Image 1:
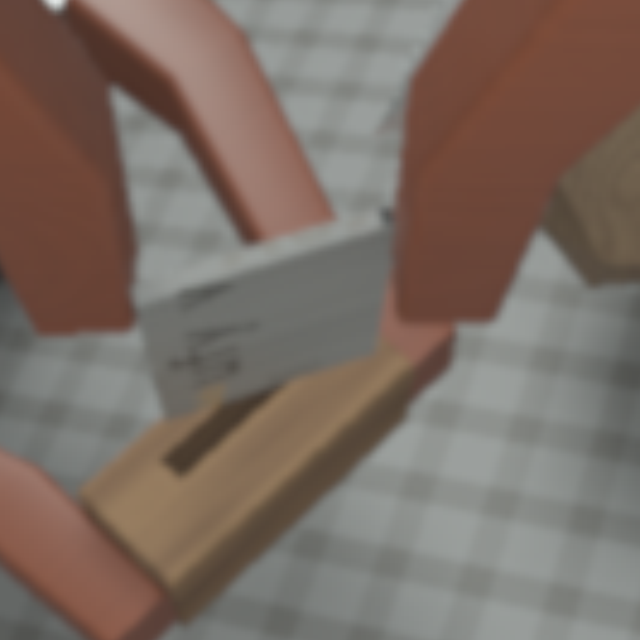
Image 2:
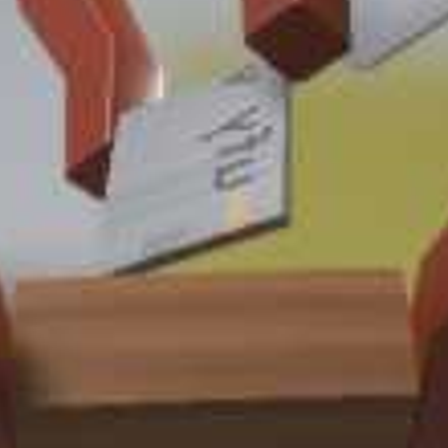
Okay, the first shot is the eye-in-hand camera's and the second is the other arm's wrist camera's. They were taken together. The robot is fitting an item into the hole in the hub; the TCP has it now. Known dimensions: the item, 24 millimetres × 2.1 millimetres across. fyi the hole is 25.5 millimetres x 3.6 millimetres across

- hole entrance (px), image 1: [250, 398]
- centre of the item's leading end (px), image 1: [267, 379]
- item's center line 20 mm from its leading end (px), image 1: [265, 307]
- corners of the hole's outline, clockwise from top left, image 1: [158, 459], [316, 320], [338, 339], [180, 480]
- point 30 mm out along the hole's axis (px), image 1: [238, 261]
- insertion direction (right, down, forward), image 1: [-0.01, 0.36, 0.93]
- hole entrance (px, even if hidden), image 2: [184, 304]
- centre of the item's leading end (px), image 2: [188, 253]
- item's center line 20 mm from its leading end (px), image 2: [198, 144]
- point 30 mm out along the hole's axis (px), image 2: [182, 112]
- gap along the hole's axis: 10.5 mm
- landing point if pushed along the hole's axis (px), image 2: [189, 326]
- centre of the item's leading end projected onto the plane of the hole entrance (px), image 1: [270, 420]
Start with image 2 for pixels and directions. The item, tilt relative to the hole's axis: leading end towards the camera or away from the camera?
towards
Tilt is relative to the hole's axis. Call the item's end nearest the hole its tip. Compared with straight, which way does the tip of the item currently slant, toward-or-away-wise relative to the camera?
Toward the camera
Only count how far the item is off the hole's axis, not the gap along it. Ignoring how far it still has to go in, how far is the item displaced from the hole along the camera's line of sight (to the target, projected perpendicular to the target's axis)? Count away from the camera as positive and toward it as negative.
+3.7 mm
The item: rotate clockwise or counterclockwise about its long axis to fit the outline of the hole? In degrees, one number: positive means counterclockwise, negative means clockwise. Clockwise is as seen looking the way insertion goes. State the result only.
26
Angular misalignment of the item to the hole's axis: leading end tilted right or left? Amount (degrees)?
4 degrees left
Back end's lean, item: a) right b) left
a
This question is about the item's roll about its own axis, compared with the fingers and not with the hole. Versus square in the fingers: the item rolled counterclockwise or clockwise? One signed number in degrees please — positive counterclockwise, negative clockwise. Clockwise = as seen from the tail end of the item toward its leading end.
17
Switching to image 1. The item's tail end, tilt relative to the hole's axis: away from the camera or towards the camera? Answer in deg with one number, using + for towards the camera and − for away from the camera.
7
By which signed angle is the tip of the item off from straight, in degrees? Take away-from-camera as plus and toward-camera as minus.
+7°
